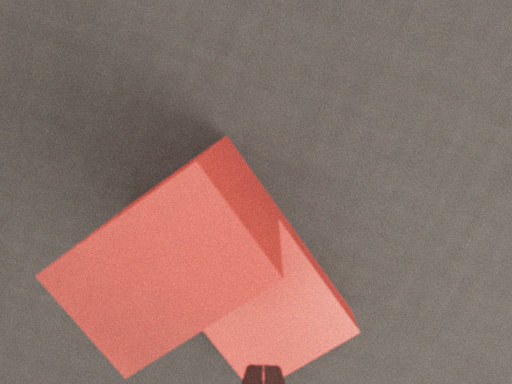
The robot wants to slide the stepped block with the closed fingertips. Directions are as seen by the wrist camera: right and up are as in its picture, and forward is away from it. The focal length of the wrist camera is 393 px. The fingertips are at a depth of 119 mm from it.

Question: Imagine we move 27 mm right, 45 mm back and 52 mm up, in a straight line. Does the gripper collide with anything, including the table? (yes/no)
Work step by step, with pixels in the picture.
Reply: Path of the gripper's tip: (263, 370) to (412, 203)
Height above the table: 39 mm to 70 mm
Nothing is in the way.
Answer: no
